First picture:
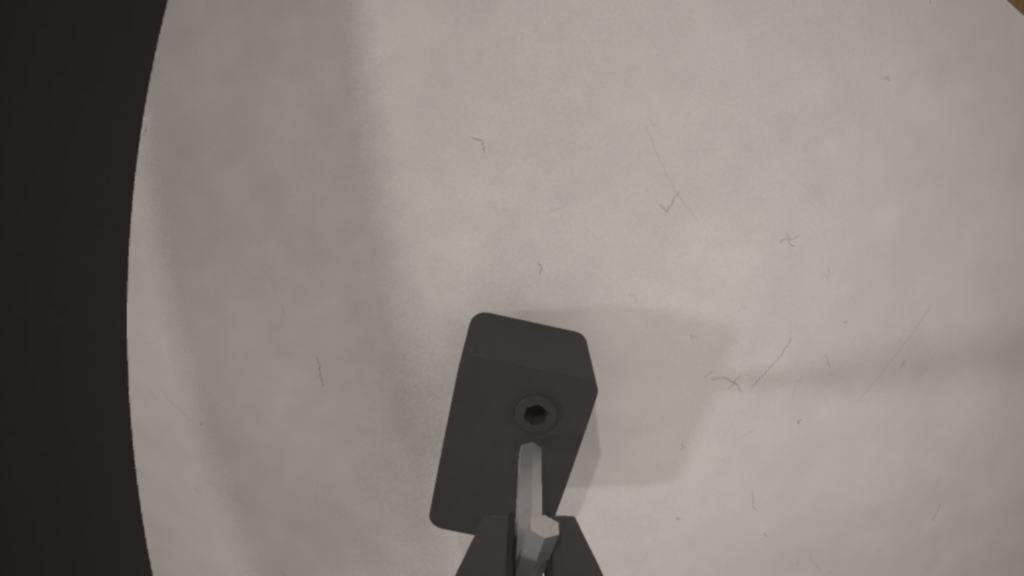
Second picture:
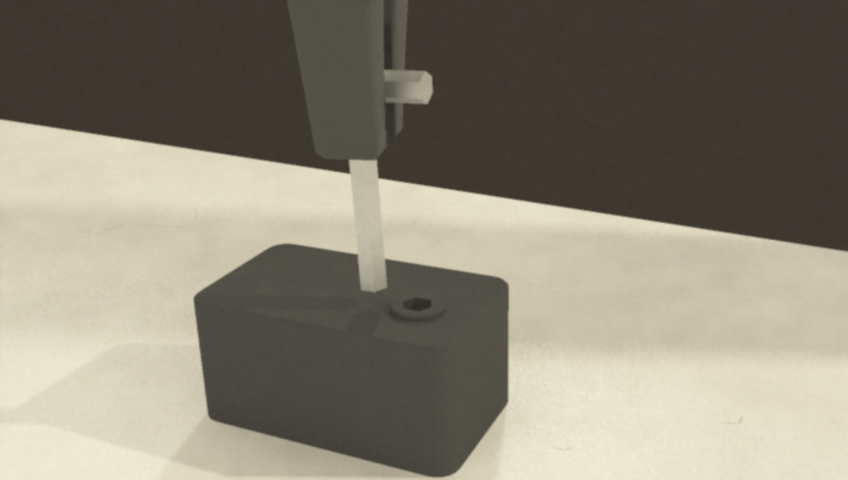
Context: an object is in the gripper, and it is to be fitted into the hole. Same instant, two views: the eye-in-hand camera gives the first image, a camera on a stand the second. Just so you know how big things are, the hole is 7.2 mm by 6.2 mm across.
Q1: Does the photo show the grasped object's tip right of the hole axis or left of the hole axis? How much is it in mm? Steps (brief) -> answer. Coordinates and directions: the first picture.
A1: Leading end at [530, 450], hole at [535, 415]
Gap along the axis ≈ 2.6 mm
Pushed straight in, it lands at [530, 445]
Its miss has a component of 6.0 px left
Scale that way ≈ 3.59 px/mm
Offset = 6.0 / 3.59 = 1.7 mm
Final answer: left, 1.7 mm
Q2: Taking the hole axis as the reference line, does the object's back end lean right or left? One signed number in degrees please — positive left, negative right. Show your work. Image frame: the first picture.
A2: Leading end at [530, 450]
30 mm back along its center line: [528, 526]
If it were straight, that would be at [530, 522]
The difference has a component of 2.1 px left
At about 4.26 px/mm, that's 2.1 / 4.26 = 0.5 mm
Its back end leans asin(0.5 / 30) = 1° that way, so its leading end points right
Final answer: +1
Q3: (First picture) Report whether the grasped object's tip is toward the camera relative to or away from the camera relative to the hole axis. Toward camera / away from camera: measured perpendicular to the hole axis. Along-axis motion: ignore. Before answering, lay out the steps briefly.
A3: The first picture: leading end at [530, 450], hole at [535, 415]
The second picture: leading end at [373, 287], hole at [417, 304]
Let g be the gap along the axis, d the offset away from the first picture's camera, and s the offset to the right in the first picture
s ≈ -1.7 mm
In the first picture it looks 9.9 mm out along the axis: 0.53 g + 0.85 d + 0.01 s = 9.9
In the second picture it looks 4.0 mm out along the axis: 0.9 g + 0.09 d - 0.42 s = 4.0
Solving: g = 2.6 mm, d = 10.0 mm
Final answer: away
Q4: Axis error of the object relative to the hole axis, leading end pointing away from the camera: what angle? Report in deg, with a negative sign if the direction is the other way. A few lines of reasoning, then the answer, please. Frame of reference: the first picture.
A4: If it were straight, the object would be seen about 36° from end-on
It's seen about 38° from end-on
Its back end leans 38 - 36 = 2° away from the camera, so its leading end points toward the camera
Final answer: -2
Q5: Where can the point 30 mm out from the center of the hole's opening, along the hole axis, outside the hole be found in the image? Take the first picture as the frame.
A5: [537, 483]
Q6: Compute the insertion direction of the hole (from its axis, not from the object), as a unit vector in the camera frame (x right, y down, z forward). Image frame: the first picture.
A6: [0.01, -0.32, 0.95]
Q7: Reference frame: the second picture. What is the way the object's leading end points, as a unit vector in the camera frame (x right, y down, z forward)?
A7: [0.06, 0.94, 0.34]
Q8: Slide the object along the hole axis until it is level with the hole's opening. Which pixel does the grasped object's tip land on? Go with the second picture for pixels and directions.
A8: [374, 298]
